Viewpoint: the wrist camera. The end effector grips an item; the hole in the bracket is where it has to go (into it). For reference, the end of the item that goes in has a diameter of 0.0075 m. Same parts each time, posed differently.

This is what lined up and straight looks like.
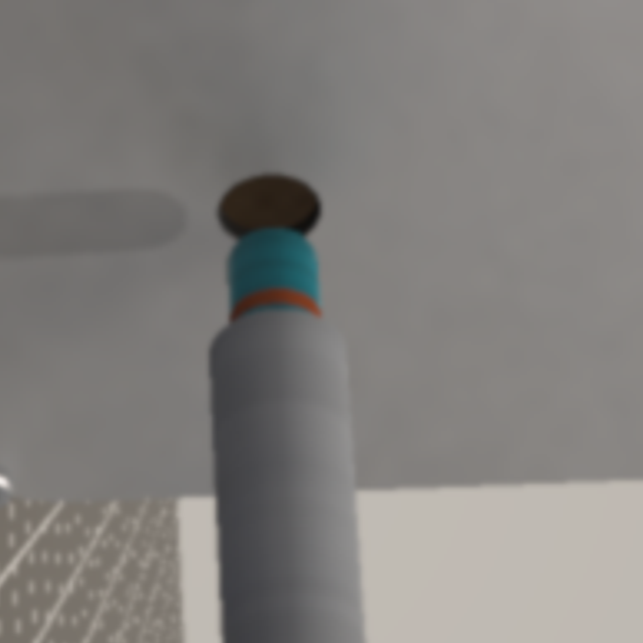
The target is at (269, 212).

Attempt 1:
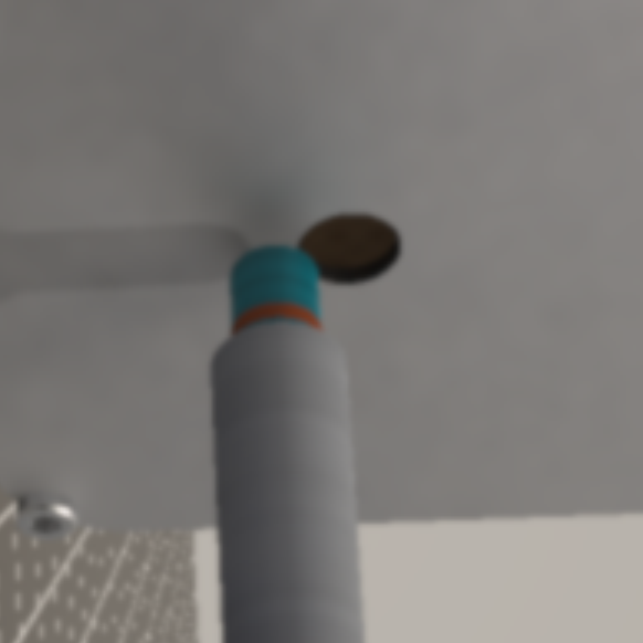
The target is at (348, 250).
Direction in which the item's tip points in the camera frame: [0.01, -0.78, 0.63]

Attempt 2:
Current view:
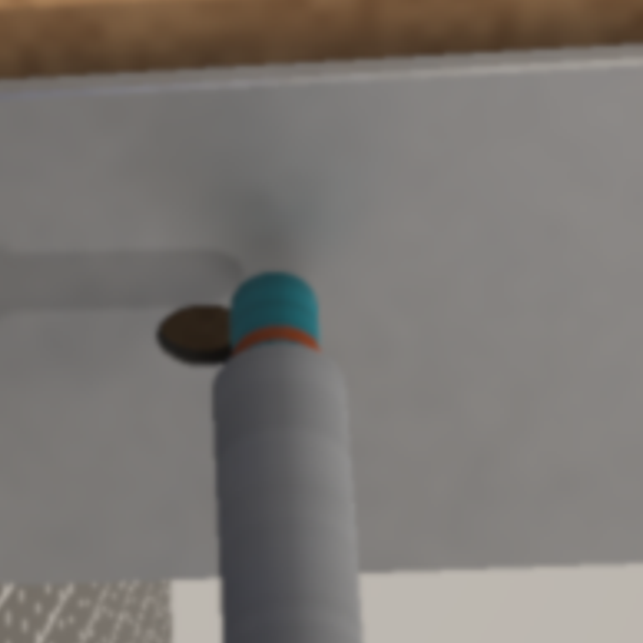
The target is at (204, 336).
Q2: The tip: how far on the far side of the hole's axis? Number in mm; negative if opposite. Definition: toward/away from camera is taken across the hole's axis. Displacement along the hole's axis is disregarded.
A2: -8.0
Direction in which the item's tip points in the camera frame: [0.01, -0.74, 0.67]

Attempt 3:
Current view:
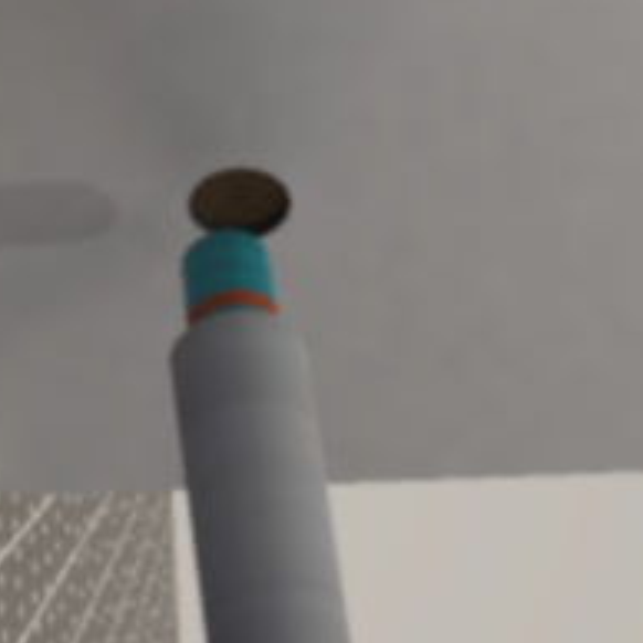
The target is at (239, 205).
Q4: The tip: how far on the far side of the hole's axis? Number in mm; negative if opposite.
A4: -0.3
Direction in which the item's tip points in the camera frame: [-0.08, -0.79, 0.61]

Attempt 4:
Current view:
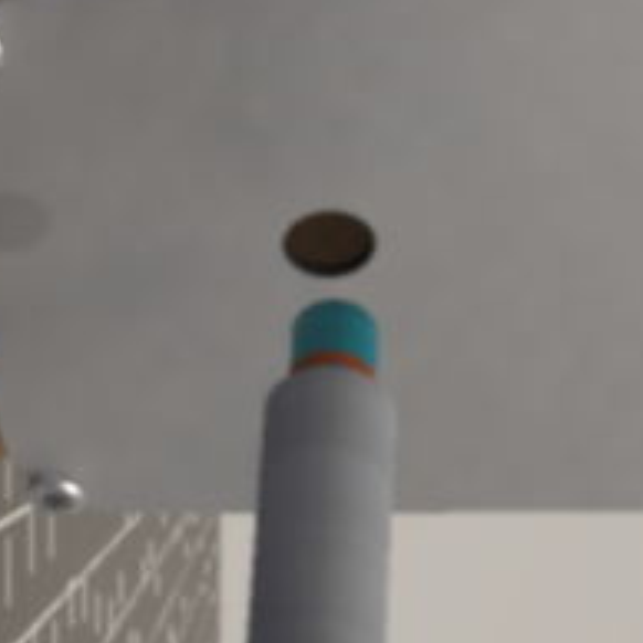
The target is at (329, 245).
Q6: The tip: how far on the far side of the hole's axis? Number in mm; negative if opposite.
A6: -4.0
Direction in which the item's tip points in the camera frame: [0.12, -0.71, 0.69]

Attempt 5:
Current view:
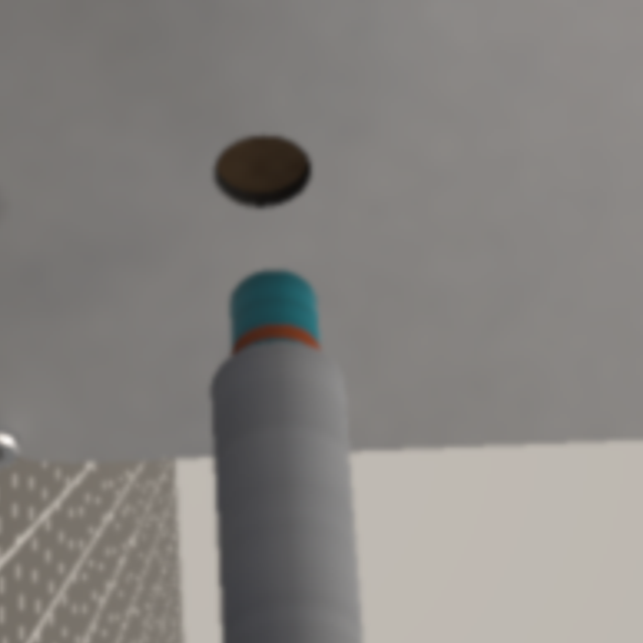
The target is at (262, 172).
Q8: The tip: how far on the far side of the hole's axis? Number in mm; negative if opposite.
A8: 1.9
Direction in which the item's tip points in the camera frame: [0.01, -0.75, 0.66]

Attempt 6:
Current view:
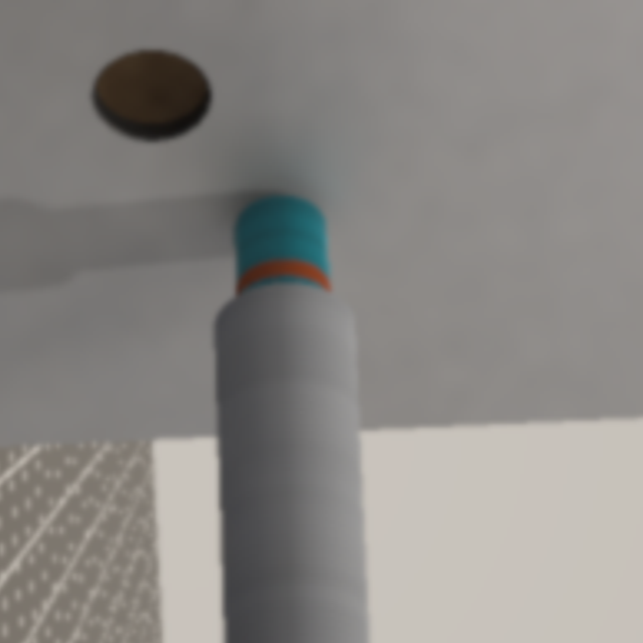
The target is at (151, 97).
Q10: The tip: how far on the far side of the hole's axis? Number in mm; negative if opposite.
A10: 13.6
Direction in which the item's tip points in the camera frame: [0.01, -0.83, 0.55]
